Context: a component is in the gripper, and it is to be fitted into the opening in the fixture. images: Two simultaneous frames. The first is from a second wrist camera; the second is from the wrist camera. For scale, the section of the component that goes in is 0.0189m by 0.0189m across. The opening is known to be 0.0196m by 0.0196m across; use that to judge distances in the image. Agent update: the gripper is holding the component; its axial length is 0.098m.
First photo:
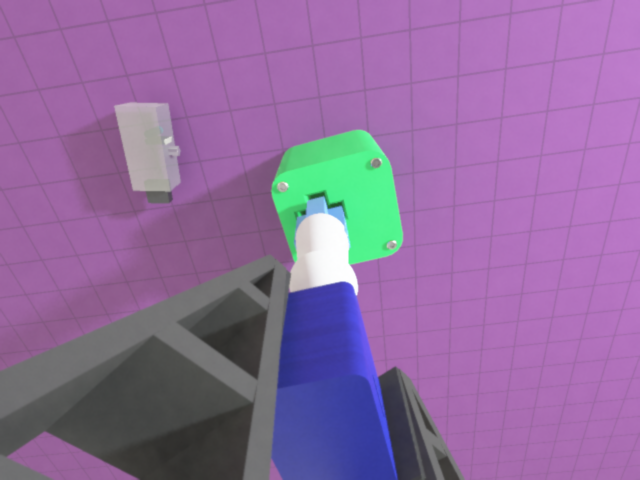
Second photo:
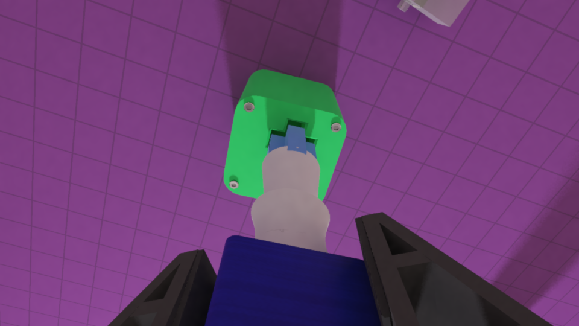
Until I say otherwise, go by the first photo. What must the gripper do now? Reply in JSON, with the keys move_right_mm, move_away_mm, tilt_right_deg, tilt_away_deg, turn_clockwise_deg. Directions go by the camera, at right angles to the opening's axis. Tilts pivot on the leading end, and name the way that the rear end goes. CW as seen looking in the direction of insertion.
{"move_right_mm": 0.0, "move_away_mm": 0.0, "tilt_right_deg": 0, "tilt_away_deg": 0, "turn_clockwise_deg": 0}
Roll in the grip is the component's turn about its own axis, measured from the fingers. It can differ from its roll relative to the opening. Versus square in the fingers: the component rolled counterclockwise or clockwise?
clockwise
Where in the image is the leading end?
(321, 218)
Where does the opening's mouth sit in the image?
(321, 215)
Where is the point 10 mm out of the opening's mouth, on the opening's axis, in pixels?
(321, 225)
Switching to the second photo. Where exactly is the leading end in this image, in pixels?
(291, 145)
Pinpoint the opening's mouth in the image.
(291, 143)
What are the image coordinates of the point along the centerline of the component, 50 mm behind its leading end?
(290, 216)
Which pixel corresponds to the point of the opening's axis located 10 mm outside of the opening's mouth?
(291, 153)
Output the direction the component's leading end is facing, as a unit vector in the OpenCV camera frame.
[0.01, -0.46, 0.89]
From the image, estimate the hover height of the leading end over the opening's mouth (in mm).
2.9 mm
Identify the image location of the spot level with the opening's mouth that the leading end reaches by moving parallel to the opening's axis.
(291, 143)
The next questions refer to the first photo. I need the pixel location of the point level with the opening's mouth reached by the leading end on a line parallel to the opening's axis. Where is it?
(321, 215)
